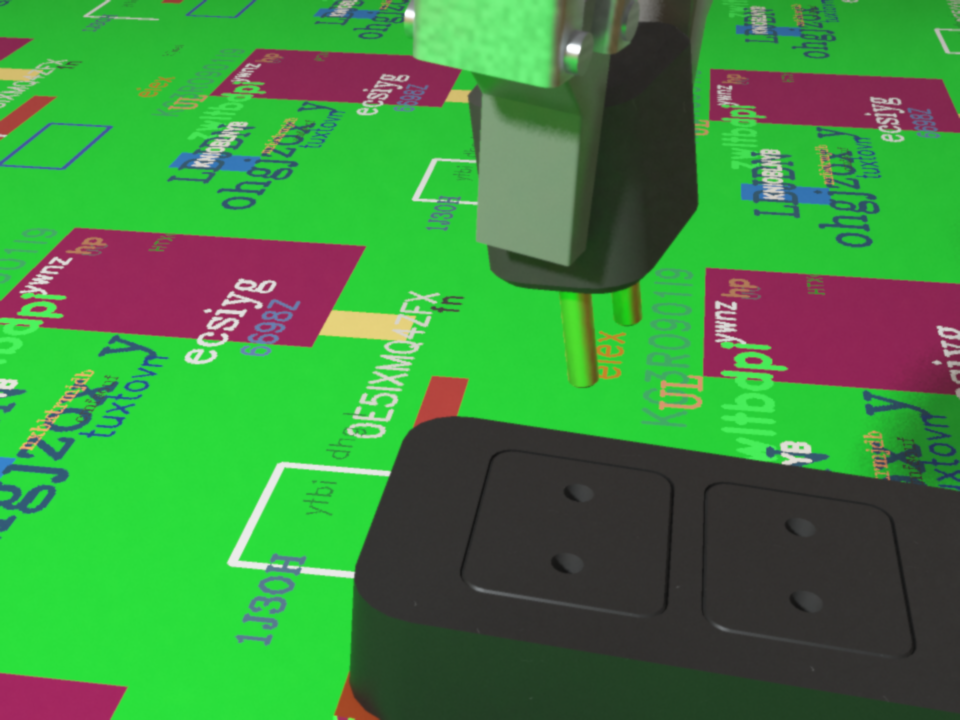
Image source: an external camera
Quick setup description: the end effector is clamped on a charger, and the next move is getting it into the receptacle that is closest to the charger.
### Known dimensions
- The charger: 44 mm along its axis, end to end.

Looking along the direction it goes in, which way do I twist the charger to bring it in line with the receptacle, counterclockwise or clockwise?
Twist it 16° counterclockwise.

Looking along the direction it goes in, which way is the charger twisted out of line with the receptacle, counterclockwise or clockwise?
It's twisted 16° clockwise out of line.

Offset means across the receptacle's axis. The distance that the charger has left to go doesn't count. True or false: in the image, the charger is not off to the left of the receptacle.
True

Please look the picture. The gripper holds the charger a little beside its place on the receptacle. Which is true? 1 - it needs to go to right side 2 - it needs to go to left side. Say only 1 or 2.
2

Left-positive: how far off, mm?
-1 mm

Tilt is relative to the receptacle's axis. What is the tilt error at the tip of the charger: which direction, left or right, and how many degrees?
Right, 12°

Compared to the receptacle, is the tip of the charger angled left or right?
Right.
